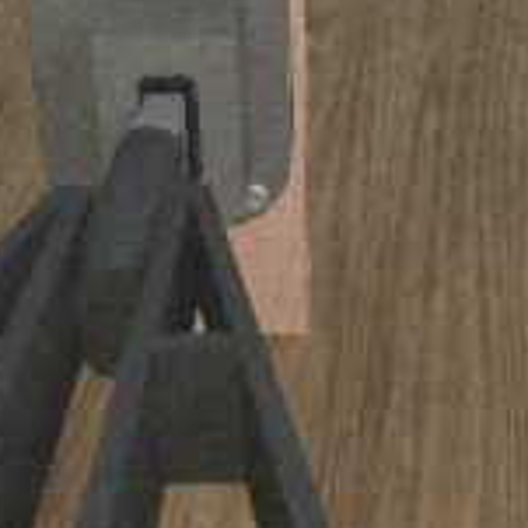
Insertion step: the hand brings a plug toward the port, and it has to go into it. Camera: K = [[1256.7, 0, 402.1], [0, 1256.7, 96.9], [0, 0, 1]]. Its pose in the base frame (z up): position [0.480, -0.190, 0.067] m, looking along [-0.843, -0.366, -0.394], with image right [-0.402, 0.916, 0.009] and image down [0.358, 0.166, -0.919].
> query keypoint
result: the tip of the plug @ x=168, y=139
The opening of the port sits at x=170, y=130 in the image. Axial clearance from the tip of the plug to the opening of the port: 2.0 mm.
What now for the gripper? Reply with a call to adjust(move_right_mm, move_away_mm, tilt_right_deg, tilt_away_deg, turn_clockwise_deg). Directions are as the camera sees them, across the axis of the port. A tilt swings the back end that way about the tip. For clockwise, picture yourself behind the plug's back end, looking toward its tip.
adjust(-0.1, -0.3, 0, 0, 0)

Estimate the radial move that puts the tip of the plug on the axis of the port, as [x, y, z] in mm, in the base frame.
[0.0, 0.0, 0.3]

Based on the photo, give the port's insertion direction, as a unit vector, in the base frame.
[-0.90, -0.44, 0.00]

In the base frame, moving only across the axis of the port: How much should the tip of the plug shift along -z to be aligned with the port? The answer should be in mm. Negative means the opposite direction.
-0.3
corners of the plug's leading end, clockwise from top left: x=145, y=93, x=184, y=93, x=189, y=184, x=152, y=184
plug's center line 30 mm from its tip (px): x=128, y=270
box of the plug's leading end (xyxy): [145, 93, 189, 184]
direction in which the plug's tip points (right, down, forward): [-0.04, -0.39, 0.92]
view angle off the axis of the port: 26°
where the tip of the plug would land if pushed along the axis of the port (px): x=170, y=132
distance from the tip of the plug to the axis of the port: 0.3 mm
